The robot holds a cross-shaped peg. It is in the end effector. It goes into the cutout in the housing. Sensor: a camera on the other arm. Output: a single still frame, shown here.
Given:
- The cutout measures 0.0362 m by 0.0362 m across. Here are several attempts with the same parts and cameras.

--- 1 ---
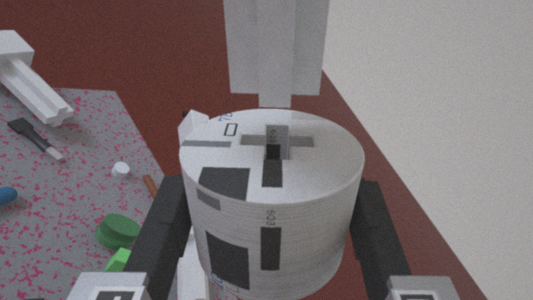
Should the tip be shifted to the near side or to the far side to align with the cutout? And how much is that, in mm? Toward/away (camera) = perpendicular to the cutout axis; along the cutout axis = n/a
6.3 mm to the far side

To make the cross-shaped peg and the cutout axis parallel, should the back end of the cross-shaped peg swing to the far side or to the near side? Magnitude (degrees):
4° to the far side

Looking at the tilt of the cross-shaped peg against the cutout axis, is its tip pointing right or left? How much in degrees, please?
0°

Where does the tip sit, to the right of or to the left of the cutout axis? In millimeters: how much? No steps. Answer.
1.7 mm left

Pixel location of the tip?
(275, 88)

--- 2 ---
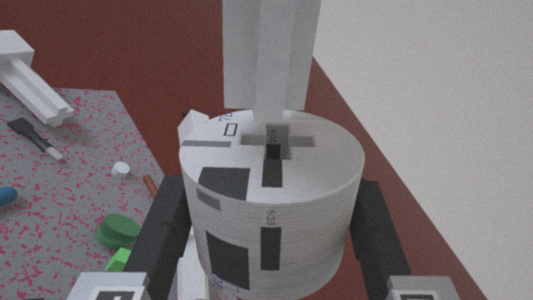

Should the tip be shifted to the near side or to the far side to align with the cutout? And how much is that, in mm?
2.4 mm to the near side

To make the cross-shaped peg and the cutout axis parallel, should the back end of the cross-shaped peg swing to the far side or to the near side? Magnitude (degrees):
3° to the far side

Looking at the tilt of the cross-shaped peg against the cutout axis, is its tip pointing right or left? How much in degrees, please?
4° left

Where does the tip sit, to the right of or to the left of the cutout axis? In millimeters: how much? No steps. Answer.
6.9 mm left

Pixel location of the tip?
(263, 103)

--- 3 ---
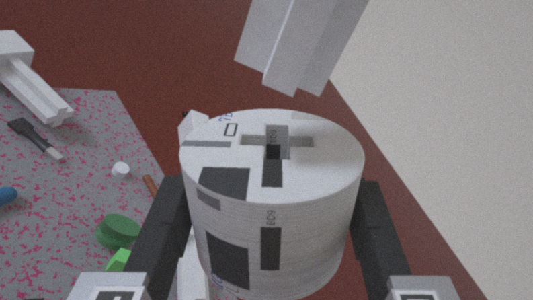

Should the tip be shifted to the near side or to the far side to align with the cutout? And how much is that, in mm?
8.7 mm to the far side

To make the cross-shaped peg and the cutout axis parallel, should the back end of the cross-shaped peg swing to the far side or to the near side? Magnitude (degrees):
2° to the far side

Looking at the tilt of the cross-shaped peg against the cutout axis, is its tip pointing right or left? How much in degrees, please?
21° left

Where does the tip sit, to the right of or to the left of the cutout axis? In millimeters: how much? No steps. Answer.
0.5 mm left

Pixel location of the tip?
(278, 74)

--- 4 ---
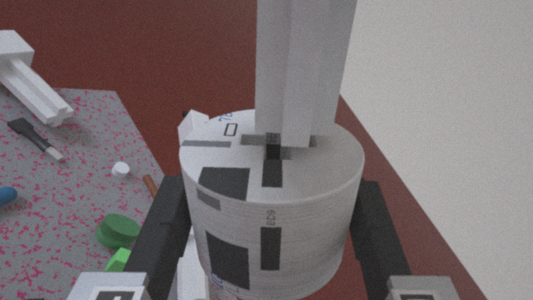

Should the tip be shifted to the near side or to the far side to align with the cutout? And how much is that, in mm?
0.3 mm to the far side

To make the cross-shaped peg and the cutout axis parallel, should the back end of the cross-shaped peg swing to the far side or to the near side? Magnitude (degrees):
0°

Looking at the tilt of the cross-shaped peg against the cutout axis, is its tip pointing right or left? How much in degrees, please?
2° left

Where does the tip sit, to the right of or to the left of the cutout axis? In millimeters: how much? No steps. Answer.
7.1 mm right

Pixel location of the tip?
(292, 128)
